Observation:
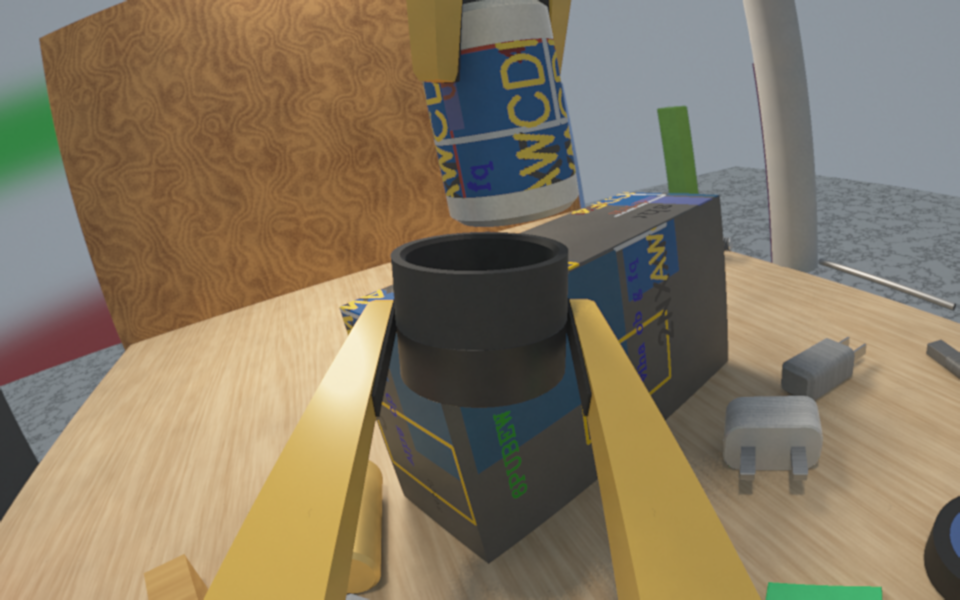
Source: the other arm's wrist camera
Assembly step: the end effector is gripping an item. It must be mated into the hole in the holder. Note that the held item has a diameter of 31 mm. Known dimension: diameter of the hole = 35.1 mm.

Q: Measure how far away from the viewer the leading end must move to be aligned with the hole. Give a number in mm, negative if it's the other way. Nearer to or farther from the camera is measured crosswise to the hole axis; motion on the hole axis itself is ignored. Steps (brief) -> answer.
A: Leading end at x=515, y=210, hole at x=479, y=249
Gap along the axis ≈ 8.3 mm
Pushed straight in, it lands at x=516, y=244
Its miss has a component of 4.5 px away from the viewer
Scale that way ≈ 0.95 px/mm
Offset = 4.5 / 0.95 = 4.7 mm
So: -4.7
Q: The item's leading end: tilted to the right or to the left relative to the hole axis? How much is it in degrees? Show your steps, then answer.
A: Leading end at x=515, y=210
30 mm back along its center line: x=492, y=85
If it were straight, that would be at x=513, y=84
The difference has a component of 20.7 px to the left
At about 4.36 px/mm, that's 20.7 / 4.36 = 4.7 mm
Its back end leans asin(4.7 / 30) = 9° that way, so its leading end points to the right
So: 9° right
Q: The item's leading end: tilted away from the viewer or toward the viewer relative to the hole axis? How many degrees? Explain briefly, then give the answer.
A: If it were straight, the item would be seen about 81° from end-on
It's seen about 78° from end-on
Its back end leans 81 - 78 = 3° toward the viewer, so its leading end points away from the viewer
So: 3° away
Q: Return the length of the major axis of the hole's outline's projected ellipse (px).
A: 150
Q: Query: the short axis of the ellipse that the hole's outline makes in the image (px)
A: 35
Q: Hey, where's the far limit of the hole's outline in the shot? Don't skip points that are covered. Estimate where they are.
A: x=481, y=234
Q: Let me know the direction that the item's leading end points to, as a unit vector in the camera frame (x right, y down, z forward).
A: [0.19, 0.91, 0.36]
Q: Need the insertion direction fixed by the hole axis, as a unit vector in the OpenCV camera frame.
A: [0.03, 0.95, 0.32]
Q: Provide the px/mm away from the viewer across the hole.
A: 1.0
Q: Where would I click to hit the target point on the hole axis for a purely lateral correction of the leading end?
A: x=478, y=214
